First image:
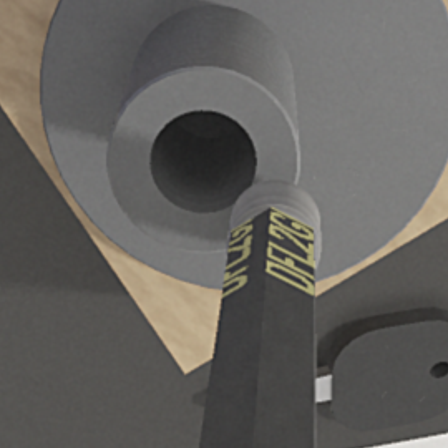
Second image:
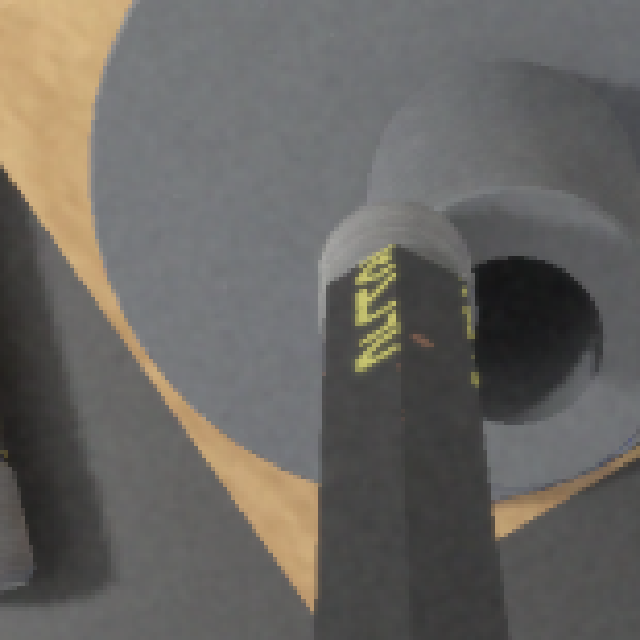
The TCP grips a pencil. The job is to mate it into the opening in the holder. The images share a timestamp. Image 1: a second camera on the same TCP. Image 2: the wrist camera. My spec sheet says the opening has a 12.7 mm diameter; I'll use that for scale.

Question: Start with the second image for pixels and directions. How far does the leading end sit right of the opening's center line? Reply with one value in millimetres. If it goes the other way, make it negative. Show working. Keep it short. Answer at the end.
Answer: Leading end at (395, 268), opening at (515, 341)
Gap along the axis ≈ 2.8 mm
Pushed straight in, it lands at (396, 256)
Its miss has a component of 118.5 px left
Scale that way ≈ 14.08 px/mm
Offset = 118.5 / 14.08 = 8.4 mm
Answer: -8.4
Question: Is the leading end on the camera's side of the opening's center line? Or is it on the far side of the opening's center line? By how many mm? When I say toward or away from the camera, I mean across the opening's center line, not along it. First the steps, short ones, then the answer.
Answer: The second image: leading end at (395, 268), opening at (515, 341)
The first image: leading end at (275, 220), opening at (203, 161)
Let g be the gap along the axis, d the offset away from the second image's camera, and s the offset to the right in the second image
s ≈ -8.4 mm
In the second image it looks -5.7 mm out along the axis: 0.32 g + 0.94 d + 0.06 s = -5.7
In the first image it looks 5.8 mm out along the axis: 0.28 g - 0.95 d + 0.13 s = 5.8
Solving: g = 2.7 mm, d = -6.5 mm
Answer: 6.5 mm to the camera's side
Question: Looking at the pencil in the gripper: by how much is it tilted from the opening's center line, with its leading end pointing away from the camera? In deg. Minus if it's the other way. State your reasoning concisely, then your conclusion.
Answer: If it were straight, the pencil would be seen about 17° from end-on
It's seen about 17° from end-on
Its rear end leans 17 - 17 = 0°
Answer: 0
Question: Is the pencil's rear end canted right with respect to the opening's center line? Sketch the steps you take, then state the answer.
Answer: Leading end at (395, 268)
50 mm back along its center line: (407, 552)
If it were straight, that would be at (378, 552)
The difference has a component of 29.1 px right
At about 19.08 px/mm, that's 29.1 / 19.08 = 1.5 mm
Its rear end leans asin(1.5 / 50) = 2° that way, so its leading end points left
Answer: Yes
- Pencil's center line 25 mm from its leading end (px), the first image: (270, 295)
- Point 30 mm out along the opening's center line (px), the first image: (193, 243)
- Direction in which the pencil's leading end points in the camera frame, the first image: [0.02, -0.23, 0.97]
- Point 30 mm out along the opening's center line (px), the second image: (527, 500)
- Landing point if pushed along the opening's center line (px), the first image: (275, 213)
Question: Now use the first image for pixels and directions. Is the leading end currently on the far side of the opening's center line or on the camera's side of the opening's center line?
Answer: Far side
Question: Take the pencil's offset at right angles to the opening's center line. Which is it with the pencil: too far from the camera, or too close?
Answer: Too far from the camera, 6.0 mm.
